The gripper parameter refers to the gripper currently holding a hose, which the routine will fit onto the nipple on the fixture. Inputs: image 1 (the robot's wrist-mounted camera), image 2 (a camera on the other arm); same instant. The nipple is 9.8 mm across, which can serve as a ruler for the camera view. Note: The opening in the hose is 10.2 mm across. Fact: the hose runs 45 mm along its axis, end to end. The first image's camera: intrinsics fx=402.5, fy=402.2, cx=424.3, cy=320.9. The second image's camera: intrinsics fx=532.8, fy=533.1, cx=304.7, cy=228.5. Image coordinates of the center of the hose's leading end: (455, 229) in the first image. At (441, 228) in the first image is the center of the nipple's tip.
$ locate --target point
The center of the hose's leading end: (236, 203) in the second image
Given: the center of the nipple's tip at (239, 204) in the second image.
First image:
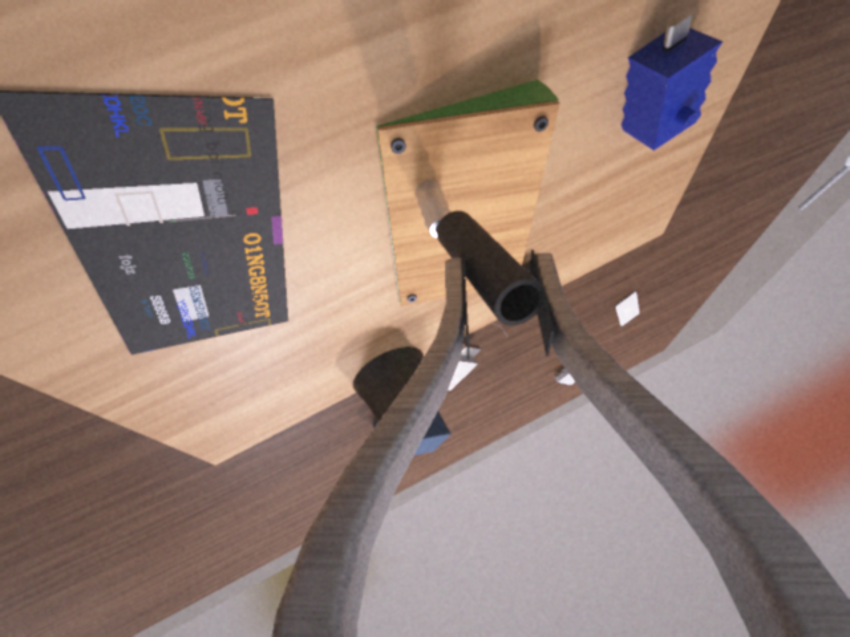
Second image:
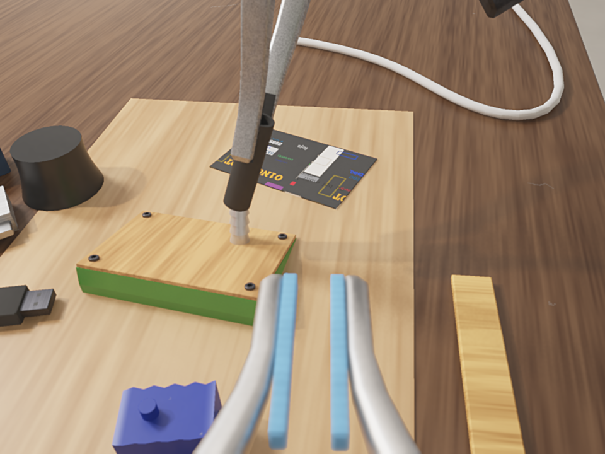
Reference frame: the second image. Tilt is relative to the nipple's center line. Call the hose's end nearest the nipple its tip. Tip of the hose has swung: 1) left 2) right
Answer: 1

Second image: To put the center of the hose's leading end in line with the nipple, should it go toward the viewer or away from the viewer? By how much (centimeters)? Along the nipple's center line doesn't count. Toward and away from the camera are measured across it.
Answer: away, 0.37 cm

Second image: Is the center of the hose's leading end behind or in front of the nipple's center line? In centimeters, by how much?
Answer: in front, 0.37 cm

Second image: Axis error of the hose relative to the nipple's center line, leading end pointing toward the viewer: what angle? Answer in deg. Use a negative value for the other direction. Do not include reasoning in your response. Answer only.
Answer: -11
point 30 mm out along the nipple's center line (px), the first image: (467, 298)
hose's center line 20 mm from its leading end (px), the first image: (479, 256)
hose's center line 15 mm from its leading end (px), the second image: (243, 177)
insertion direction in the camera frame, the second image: [-0.03, 0.88, 0.46]
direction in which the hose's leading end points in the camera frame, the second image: [-0.29, 0.76, 0.58]
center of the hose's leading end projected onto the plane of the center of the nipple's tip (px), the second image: (236, 207)
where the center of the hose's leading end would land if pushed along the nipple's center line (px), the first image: (453, 225)

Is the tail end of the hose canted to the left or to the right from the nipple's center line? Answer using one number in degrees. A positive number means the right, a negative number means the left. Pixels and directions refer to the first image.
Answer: +9

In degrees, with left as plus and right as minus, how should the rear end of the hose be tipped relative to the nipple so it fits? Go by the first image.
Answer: +9°
